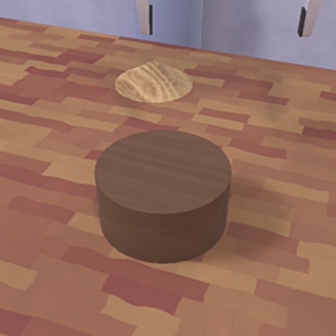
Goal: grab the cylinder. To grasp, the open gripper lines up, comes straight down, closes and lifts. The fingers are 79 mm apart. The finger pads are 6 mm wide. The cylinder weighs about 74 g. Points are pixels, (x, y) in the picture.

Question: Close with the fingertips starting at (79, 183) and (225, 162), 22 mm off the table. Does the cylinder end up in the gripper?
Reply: Yes.
